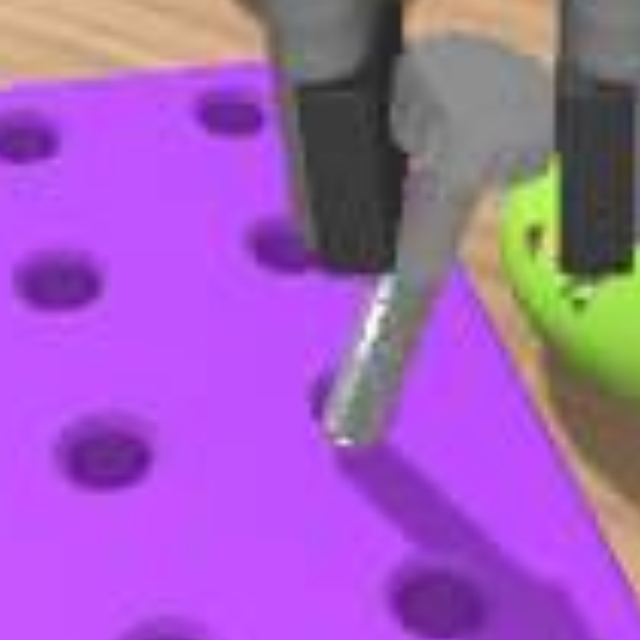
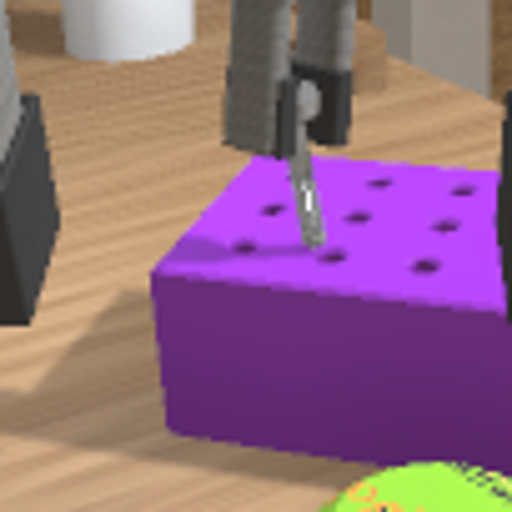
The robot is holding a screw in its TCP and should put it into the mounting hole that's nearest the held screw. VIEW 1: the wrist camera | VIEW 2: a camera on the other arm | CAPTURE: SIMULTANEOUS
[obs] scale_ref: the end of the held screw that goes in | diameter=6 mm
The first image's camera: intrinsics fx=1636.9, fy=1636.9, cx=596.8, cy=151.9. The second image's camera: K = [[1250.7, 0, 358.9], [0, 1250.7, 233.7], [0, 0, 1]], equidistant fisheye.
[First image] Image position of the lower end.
(351, 424)
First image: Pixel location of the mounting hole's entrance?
(358, 401)
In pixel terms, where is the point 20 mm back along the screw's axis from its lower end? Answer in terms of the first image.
(411, 274)
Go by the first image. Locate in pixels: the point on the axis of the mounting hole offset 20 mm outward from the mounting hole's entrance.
(376, 246)
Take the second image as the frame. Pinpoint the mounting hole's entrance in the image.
(329, 254)
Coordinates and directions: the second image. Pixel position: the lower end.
(314, 241)
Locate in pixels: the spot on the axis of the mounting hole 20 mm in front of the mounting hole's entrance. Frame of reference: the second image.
(326, 179)
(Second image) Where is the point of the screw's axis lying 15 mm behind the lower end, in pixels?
(304, 190)
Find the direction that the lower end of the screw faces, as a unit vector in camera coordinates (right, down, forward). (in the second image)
[0.14, 0.83, 0.55]
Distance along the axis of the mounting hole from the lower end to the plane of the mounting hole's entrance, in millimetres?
2.1 mm
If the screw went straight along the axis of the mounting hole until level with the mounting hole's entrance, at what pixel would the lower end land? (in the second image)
(315, 249)
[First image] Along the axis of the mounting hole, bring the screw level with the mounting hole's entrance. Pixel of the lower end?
(350, 439)
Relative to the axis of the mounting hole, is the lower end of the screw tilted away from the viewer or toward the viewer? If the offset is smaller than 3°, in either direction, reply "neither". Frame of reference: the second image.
Away
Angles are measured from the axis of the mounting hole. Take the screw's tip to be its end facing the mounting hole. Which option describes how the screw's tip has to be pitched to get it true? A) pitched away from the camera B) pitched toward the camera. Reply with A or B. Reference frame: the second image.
B
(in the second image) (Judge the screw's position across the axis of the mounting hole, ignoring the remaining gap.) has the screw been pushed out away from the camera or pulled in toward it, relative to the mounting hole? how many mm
pushed out away from the camera, 3.4 mm
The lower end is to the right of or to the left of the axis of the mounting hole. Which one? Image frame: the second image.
Left
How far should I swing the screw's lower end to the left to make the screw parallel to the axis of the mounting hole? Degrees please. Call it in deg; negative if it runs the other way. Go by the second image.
7
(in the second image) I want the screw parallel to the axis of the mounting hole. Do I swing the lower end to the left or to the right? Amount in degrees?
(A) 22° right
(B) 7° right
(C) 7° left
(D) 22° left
C
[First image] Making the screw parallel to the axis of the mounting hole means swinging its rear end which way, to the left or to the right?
Left
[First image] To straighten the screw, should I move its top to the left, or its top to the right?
Top to the left
